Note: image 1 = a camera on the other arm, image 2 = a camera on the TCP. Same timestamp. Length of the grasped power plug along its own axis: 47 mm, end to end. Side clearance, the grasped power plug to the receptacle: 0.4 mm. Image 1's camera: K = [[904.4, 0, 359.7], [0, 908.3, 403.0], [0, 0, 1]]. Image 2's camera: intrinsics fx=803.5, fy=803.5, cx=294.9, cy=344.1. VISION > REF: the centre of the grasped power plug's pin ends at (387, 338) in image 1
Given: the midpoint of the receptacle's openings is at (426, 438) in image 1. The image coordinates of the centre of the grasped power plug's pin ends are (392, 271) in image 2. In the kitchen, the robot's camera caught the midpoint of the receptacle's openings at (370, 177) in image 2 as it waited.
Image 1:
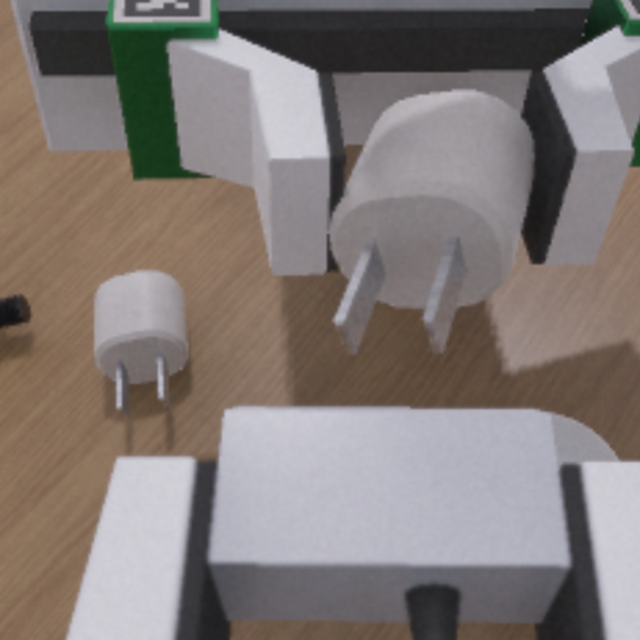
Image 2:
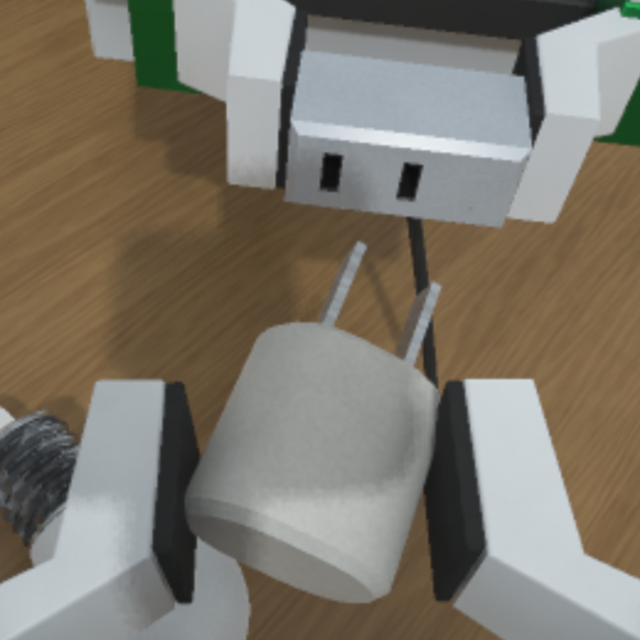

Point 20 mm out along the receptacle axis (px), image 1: (421, 311)
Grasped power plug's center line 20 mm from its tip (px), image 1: (419, 248)
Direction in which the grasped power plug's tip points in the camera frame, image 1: [-0.26, 0.72, -0.65]
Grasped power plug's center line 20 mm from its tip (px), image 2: (348, 382)
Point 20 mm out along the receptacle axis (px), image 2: (363, 269)
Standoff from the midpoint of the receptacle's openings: 17.2 mm
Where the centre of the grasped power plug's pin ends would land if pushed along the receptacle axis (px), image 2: (395, 192)
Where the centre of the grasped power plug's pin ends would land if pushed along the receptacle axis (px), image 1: (389, 448)
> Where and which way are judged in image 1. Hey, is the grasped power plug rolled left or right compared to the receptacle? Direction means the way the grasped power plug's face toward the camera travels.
Left
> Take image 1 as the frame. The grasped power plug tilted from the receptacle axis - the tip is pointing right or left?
Left
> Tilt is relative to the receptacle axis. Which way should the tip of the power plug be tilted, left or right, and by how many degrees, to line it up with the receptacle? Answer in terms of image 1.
Right, 14 degrees
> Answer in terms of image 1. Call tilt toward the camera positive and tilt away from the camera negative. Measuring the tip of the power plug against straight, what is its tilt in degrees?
+10°
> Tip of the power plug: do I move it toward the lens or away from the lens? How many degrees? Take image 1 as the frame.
Away from the lens, 10°
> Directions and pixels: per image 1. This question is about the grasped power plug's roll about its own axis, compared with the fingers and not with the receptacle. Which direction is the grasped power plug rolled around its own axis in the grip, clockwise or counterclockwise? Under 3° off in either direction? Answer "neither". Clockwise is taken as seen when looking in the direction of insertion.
Clockwise
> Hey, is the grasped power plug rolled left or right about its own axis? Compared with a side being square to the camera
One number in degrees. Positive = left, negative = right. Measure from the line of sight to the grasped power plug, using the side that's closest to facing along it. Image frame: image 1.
28
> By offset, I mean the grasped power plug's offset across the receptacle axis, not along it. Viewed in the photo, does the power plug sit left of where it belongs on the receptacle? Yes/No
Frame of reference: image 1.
Yes
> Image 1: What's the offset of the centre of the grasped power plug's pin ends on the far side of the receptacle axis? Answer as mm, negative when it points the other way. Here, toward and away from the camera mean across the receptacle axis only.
2.2
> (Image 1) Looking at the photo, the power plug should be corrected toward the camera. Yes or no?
Yes
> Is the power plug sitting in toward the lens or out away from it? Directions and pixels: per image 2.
out
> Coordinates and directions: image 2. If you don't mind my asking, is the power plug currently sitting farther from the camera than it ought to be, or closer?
farther
